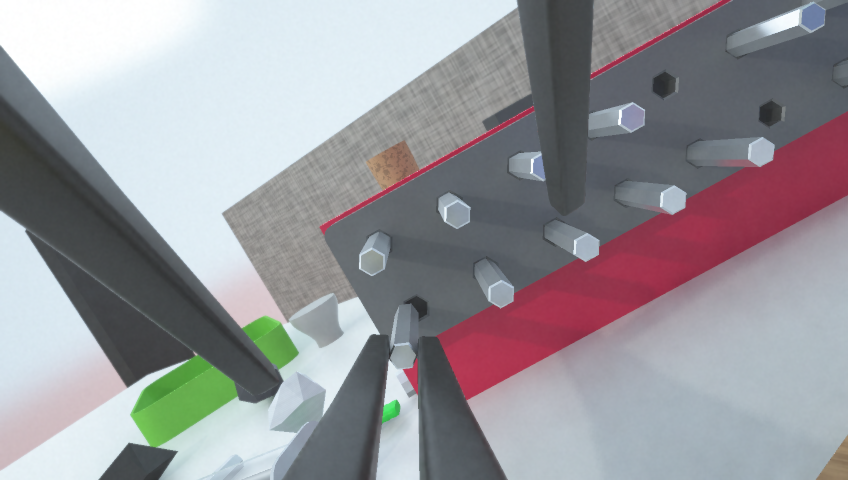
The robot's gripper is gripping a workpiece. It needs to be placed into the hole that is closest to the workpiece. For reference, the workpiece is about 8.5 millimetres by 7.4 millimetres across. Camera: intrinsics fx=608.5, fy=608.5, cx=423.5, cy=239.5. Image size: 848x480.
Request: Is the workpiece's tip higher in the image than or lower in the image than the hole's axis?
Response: lower

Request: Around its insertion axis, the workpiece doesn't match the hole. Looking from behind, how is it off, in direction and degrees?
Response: Clockwise by 22°

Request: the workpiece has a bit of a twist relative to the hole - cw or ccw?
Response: cw
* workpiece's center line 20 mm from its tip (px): (405, 328)

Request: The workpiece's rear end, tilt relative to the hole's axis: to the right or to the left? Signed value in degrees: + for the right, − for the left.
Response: -1
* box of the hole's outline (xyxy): [405, 297, 427, 320]
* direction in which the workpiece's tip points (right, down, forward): [-0.01, -0.12, 0.99]
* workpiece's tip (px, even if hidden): (406, 314)
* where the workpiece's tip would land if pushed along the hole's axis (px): (406, 313)
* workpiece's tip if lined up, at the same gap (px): (416, 308)

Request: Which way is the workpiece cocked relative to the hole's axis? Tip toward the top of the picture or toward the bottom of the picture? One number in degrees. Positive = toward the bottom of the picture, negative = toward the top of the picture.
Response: 0
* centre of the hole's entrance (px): (416, 308)

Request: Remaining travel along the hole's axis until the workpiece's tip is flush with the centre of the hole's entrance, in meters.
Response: Can't tell exactly when looking along the axis: roughly 0.0000 to 0.0090 m. A side view would settle it.
